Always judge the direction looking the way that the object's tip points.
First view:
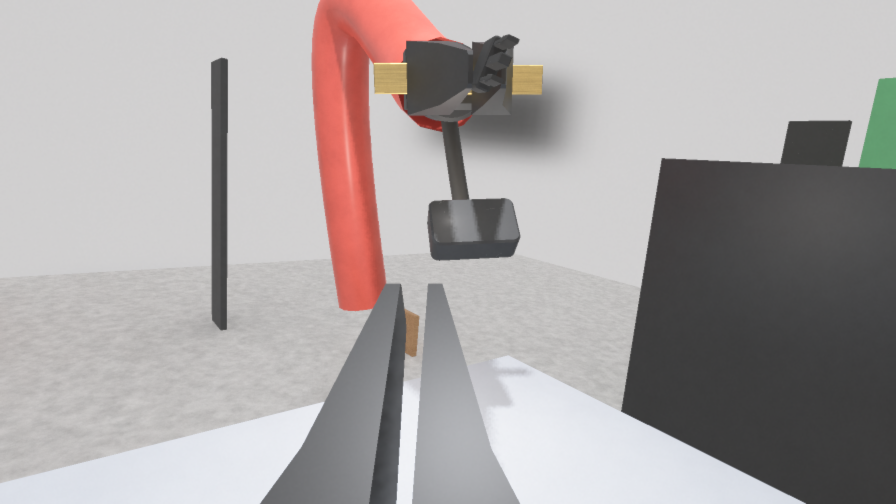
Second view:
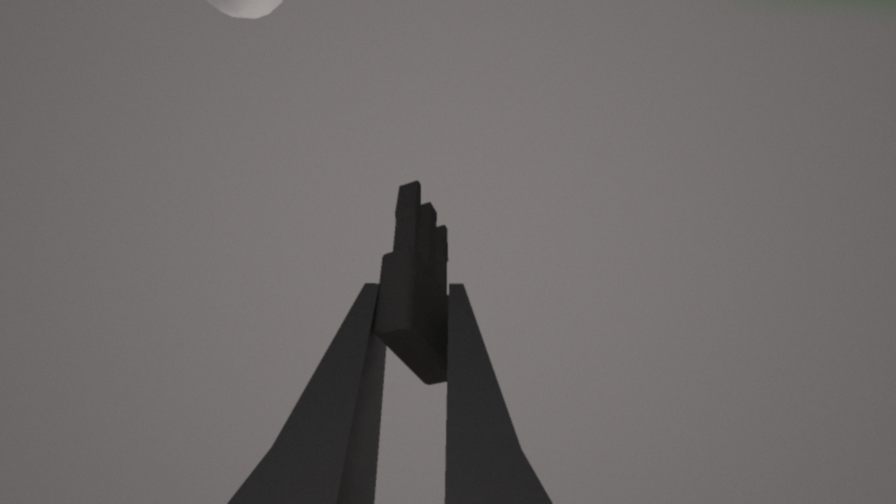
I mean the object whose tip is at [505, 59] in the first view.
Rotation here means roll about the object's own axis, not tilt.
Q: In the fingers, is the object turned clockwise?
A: no
